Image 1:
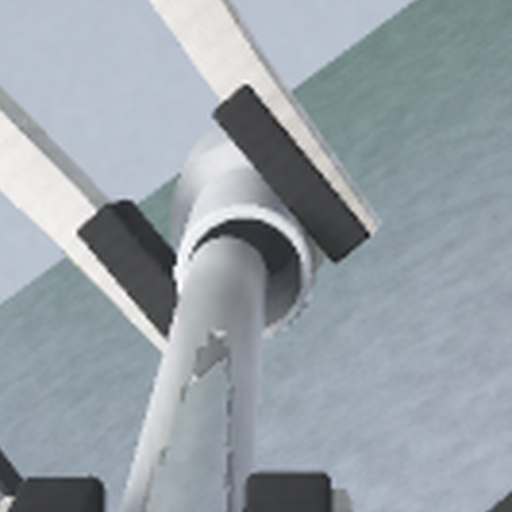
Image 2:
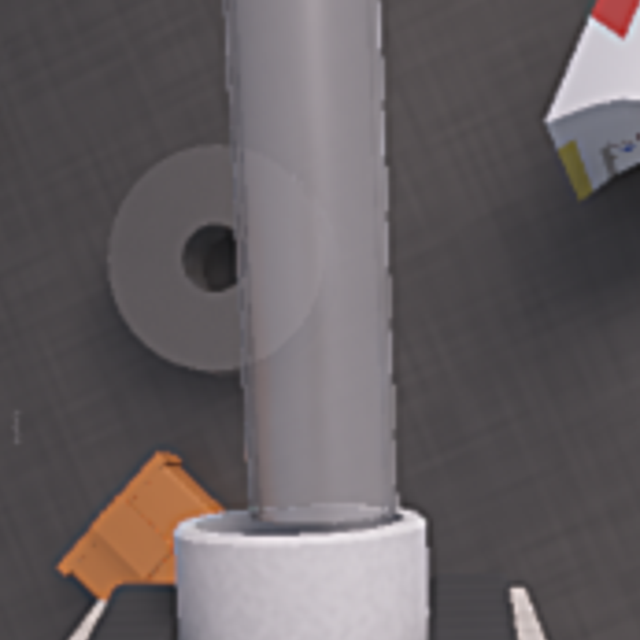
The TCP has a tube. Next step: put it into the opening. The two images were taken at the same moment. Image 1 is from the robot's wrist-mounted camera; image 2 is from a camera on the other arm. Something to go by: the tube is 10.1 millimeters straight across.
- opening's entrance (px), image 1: [244, 275]
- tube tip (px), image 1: [227, 277]
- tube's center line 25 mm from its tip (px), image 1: [218, 326]
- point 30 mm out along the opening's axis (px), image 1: [237, 335]
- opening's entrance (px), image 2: [300, 520]
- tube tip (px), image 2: [323, 513]
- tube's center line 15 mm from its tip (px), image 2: [314, 291]
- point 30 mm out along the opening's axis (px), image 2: [280, 71]
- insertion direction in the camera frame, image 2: [0.03, 0.98, 0.18]
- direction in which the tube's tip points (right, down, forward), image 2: [0.03, 0.98, 0.18]
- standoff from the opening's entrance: 0.6 mm
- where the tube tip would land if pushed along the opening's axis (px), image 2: [324, 522]
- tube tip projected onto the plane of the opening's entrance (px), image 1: [227, 275]

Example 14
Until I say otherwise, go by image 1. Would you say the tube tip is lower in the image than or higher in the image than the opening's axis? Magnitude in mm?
lower, 0.1 mm
